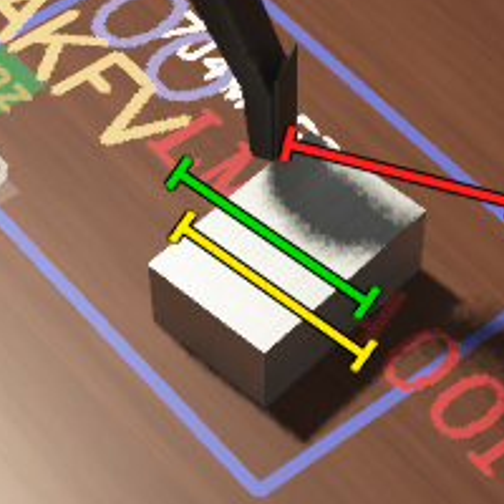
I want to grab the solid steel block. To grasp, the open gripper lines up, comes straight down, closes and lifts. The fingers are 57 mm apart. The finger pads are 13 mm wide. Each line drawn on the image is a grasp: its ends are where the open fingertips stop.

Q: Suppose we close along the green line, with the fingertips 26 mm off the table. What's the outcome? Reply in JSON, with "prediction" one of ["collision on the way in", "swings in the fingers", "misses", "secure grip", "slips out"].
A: {"prediction": "misses"}
